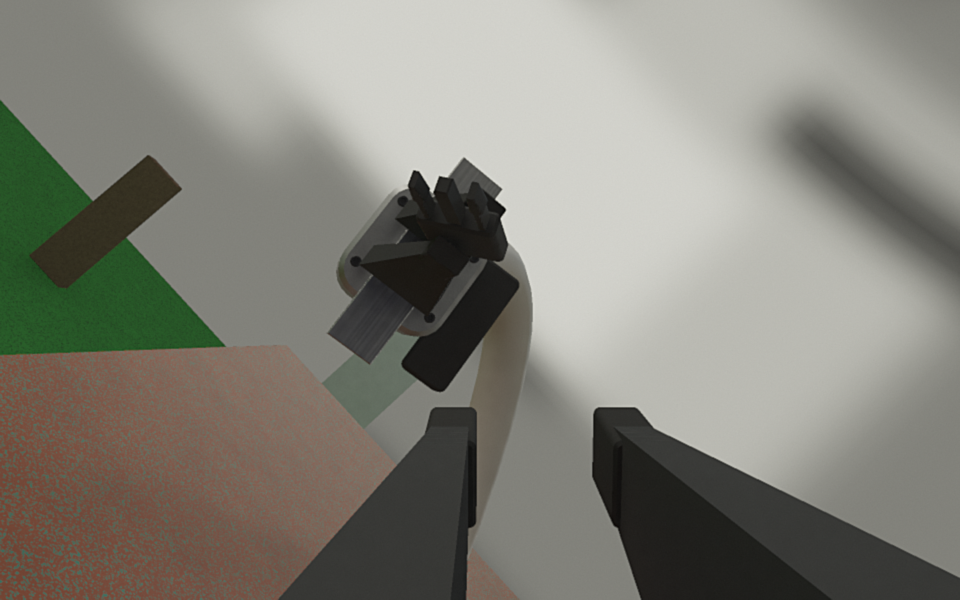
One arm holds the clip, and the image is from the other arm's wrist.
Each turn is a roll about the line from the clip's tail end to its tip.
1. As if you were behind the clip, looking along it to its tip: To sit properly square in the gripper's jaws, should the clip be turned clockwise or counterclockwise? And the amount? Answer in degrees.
counterclockwise, 18.8°

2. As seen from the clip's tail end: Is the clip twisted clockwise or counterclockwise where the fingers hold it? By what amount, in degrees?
clockwise, 18.8°

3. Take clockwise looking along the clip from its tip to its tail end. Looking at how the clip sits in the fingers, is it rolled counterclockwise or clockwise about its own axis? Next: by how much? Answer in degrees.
counterclockwise, 18.8°
